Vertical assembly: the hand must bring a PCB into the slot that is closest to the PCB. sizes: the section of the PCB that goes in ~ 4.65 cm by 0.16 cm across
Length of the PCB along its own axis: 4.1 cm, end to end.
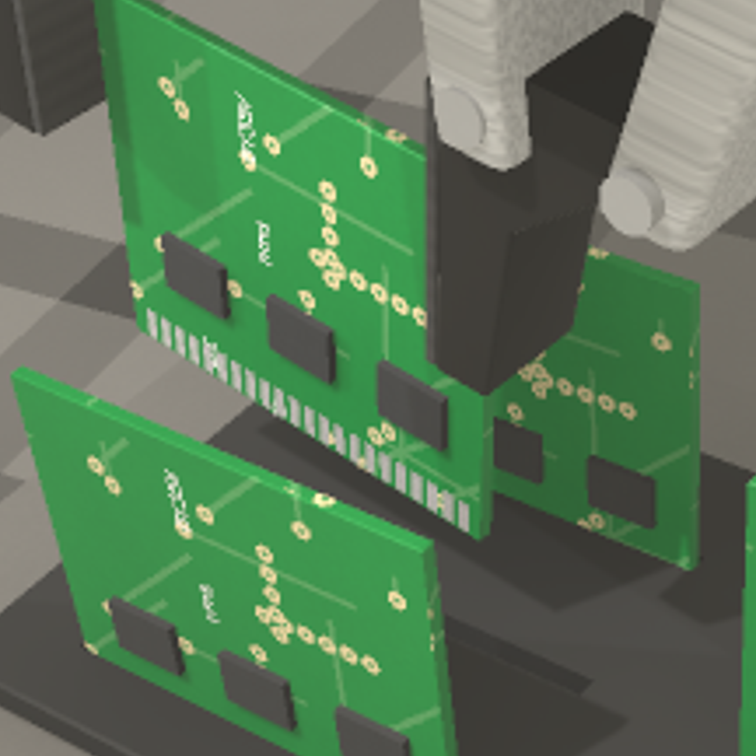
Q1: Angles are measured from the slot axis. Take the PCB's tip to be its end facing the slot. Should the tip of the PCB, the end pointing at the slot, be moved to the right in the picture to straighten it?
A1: Yes

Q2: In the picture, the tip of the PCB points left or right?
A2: left

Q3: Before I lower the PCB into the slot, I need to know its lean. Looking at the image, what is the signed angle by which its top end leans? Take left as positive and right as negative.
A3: -4°

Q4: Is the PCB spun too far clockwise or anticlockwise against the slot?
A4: clockwise

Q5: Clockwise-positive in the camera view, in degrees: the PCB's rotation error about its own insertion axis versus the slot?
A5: 5°

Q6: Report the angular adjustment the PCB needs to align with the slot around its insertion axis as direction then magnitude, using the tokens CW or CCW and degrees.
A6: CCW 5

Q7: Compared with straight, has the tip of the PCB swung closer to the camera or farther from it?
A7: farther

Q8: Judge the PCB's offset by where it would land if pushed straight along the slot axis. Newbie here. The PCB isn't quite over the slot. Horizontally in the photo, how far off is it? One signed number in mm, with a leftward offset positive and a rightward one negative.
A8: +6.3 mm

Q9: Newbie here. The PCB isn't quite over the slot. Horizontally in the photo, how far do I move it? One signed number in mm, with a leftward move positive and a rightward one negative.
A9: -6.3 mm

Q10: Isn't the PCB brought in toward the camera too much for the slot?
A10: No

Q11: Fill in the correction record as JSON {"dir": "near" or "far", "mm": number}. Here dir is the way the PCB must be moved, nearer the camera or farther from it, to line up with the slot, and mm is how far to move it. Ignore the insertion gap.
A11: {"dir": "near", "mm": 8.5}

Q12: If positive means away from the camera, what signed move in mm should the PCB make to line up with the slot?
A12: -8.5 mm
